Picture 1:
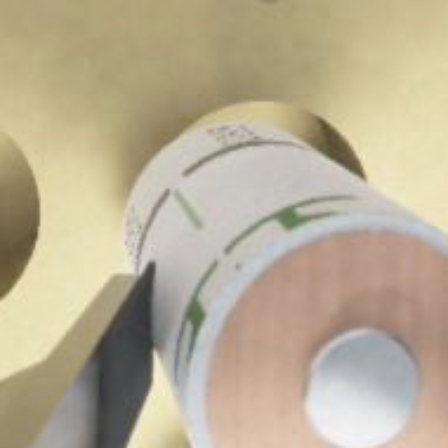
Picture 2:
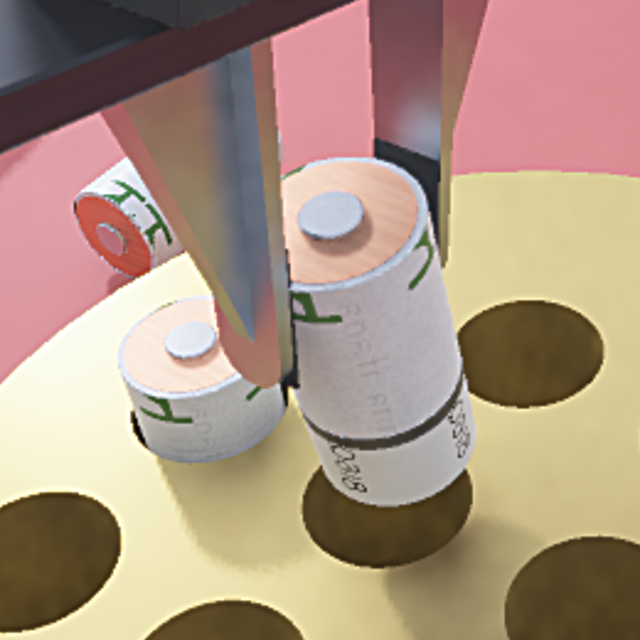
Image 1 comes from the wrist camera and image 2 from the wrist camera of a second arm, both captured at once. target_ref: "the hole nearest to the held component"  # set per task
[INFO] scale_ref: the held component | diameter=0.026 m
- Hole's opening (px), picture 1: (260, 214)
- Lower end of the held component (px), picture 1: (233, 230)
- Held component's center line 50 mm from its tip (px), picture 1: (359, 385)
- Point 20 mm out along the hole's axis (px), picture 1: (278, 255)
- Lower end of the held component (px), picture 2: (398, 440)
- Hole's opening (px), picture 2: (387, 498)
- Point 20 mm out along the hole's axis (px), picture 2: (372, 417)
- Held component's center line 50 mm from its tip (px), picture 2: (331, 219)
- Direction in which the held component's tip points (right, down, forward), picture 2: [0.12, 0.64, 0.76]
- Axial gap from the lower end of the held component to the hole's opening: 11 mm
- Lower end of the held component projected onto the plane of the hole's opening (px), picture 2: (405, 483)
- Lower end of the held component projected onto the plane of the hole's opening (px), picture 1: (227, 210)
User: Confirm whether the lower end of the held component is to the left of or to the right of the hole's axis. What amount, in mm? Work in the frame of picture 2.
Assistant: Right, 3 mm
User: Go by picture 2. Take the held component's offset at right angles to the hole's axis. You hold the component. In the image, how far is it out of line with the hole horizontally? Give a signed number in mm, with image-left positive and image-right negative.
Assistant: -3 mm
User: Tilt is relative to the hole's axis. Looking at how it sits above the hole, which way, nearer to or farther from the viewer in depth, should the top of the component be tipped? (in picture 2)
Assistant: Away from the viewer
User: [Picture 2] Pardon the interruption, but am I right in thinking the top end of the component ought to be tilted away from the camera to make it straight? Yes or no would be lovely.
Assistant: Yes
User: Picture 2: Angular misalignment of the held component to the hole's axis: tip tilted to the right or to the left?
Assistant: Right
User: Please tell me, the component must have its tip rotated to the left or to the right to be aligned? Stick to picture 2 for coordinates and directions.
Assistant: To the left.
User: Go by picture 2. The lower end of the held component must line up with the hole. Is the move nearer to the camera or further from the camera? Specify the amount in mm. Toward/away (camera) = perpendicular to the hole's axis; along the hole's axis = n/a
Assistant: Nearer, 3 mm
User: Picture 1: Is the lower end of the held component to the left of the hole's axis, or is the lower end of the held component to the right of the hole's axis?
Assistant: Left
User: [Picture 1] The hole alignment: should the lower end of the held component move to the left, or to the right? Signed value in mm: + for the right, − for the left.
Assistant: 4
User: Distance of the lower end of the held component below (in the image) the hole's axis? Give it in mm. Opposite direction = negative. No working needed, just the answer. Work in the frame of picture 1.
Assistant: -1
